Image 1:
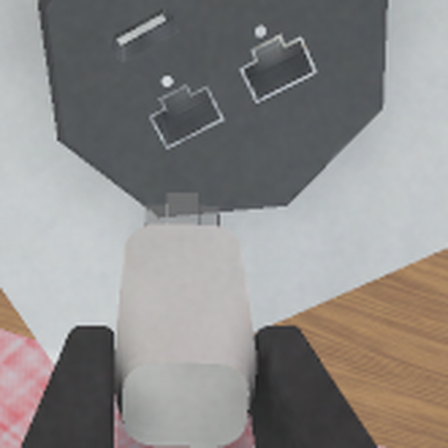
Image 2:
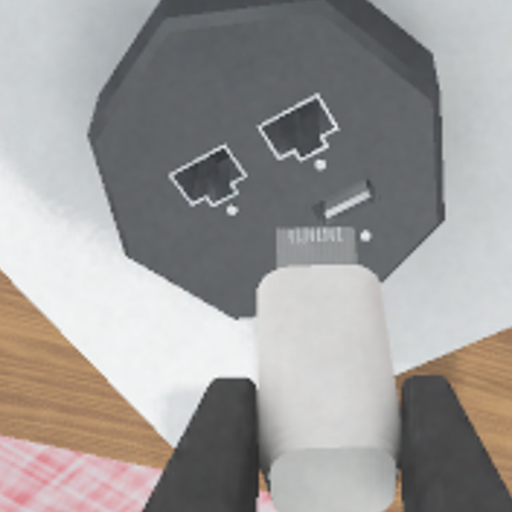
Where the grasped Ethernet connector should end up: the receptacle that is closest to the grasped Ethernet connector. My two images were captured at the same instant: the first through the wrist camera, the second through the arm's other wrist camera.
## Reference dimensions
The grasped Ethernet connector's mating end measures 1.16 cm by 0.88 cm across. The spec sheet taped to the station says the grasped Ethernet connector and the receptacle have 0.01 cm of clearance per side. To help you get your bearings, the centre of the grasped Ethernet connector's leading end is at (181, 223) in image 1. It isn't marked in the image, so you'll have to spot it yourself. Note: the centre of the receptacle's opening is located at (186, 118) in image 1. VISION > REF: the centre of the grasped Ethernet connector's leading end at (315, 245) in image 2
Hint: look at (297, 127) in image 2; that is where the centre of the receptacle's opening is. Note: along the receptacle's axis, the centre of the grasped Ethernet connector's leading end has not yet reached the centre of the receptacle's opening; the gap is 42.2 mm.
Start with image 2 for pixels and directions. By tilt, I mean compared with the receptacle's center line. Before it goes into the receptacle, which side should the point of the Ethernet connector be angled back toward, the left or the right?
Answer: It should be angled back toward the right.
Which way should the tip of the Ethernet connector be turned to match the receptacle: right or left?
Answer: Right
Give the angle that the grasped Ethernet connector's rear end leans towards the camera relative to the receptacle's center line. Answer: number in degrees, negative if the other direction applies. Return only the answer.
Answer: 1
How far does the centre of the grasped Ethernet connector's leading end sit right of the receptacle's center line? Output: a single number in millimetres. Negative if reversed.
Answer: 2.6
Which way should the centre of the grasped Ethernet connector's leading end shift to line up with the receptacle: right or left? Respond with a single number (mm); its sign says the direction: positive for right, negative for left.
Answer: -2.6
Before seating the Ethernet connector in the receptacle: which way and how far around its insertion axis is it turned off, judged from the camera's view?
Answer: clockwise 29°
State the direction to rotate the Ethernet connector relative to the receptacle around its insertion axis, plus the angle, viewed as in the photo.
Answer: counterclockwise, 29°
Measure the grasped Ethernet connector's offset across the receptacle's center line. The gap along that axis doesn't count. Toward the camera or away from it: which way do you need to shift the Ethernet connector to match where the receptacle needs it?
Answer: Away
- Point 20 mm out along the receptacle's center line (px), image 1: (191, 154)
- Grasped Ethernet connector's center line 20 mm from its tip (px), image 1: (182, 283)
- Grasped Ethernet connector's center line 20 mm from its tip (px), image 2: (321, 327)
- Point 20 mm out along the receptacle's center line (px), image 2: (297, 186)
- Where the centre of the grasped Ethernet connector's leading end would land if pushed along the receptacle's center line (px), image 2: (312, 109)
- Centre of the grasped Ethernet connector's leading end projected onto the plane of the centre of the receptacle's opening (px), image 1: (172, 134)
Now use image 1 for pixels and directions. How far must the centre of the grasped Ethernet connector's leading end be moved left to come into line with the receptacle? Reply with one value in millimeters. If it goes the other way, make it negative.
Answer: -3.2
